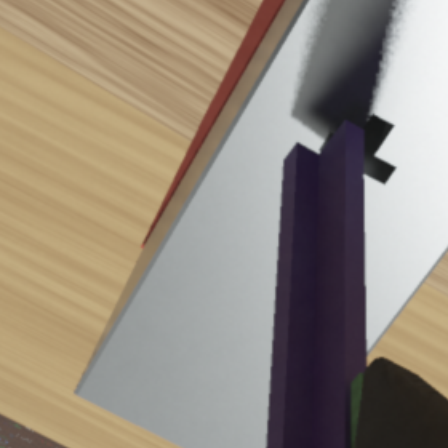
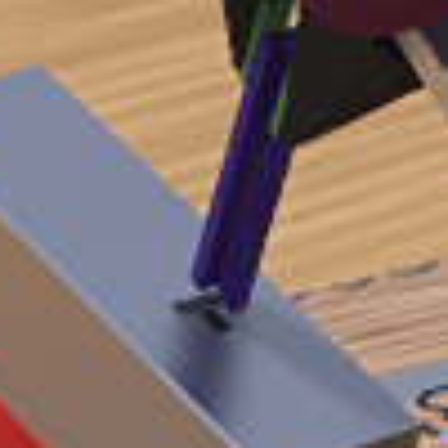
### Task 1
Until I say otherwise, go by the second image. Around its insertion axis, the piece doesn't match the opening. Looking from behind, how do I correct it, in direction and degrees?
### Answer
Counter-clockwise by 7°

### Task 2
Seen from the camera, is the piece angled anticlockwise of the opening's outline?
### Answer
No

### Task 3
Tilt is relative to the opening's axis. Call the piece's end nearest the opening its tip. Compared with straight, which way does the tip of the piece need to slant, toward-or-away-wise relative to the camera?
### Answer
Toward the camera

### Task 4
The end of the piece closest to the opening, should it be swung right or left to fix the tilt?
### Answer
It should be swung right.

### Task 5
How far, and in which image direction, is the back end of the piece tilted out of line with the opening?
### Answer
3° to the right

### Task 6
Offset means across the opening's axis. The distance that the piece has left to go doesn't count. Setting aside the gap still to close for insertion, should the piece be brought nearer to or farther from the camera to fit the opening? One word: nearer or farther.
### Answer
nearer

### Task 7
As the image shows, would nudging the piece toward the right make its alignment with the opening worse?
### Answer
Yes

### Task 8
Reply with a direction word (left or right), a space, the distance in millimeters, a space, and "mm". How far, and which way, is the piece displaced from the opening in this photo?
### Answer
right 2 mm
